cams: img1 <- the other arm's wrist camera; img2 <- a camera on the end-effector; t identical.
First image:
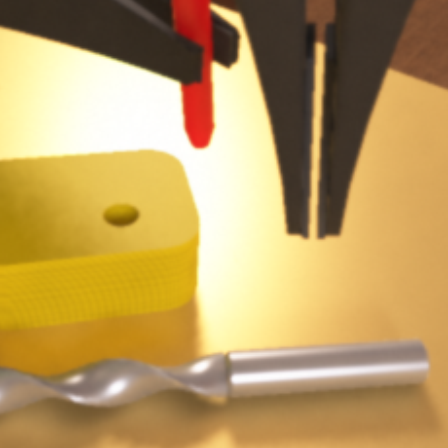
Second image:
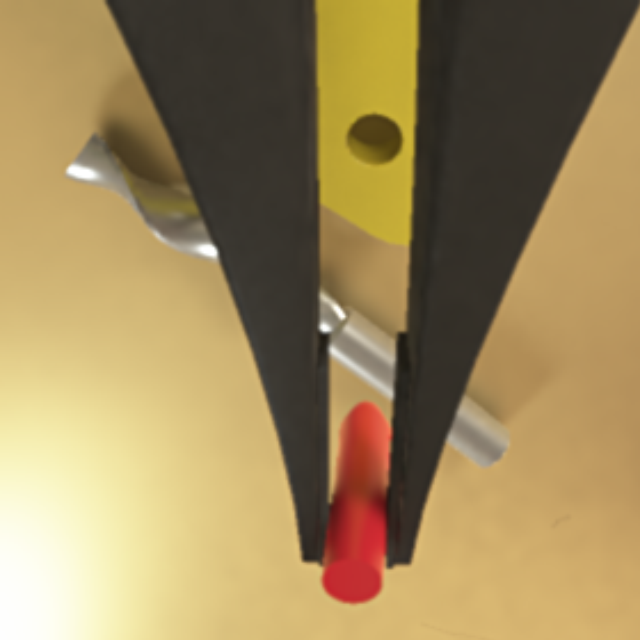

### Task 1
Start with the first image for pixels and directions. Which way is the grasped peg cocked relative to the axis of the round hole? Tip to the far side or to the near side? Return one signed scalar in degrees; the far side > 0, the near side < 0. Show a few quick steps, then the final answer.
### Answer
If it were straight, the grasped peg would be seen about 56° from end-on
It's seen about 57° from end-on
Its rear end leans 57 - 56 = 1° to the far side, so its tip points to the near side
Answer: -1
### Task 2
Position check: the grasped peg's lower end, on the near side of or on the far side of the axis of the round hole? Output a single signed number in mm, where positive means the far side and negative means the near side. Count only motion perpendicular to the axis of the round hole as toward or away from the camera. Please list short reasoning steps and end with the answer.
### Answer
The first image: tip at (200, 144), round hole at (121, 214)
The second image: tip at (366, 414), round hole at (374, 140)
Let g be the gap along the axis, d the offset away from the first image's camera, and s the offset to the right in the first image
s ≈ 19.4 mm
In the first image it looks 14.9 mm out along the axis: 0.77 g + 0.64 d - 0.04 s = 14.9
In the second image it looks 40.6 mm out along the axis: 0.31 g - 0.64 d + 0.7 s = 40.6
Solving: g = 39.5 mm, d = -23.1 mm
Answer: -23.1
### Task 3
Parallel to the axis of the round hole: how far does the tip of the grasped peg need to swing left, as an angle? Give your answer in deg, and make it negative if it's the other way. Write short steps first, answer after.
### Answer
Tip at (200, 144)
30 mm back along its center line: (192, 16)
If it were straight, that would be at (205, 18)
The difference has a component of 13.4 px left
At about 5.08 px/mm, that's 13.4 / 5.08 = 2.6 mm
Its rear end leans asin(2.6 / 30) = 5° that way, so its tip points right
Answer: 5
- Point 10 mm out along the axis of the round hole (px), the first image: (120, 186)
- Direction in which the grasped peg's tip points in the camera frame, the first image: [0.01, 0.78, 0.62]
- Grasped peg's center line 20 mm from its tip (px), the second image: (359, 495)
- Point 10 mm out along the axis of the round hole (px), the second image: (376, 158)
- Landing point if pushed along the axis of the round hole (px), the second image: (364, 290)
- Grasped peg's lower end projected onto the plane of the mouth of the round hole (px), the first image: (194, 272)
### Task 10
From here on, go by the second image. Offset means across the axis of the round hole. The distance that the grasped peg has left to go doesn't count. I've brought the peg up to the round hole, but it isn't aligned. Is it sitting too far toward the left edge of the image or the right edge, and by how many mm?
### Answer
The left edge, 3.0 mm
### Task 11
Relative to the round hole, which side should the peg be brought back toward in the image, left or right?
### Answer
Right
